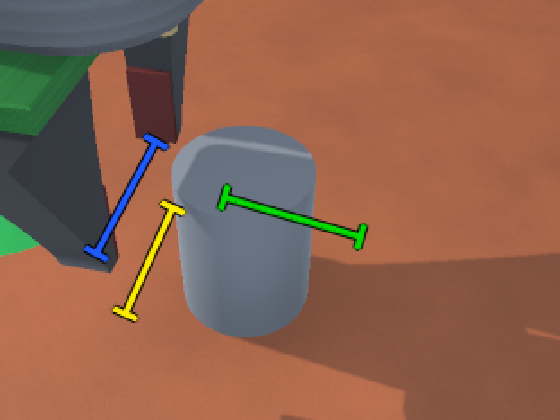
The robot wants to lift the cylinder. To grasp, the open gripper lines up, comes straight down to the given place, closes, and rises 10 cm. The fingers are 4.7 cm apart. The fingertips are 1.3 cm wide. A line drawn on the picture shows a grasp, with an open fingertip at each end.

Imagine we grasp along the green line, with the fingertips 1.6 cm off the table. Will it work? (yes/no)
no
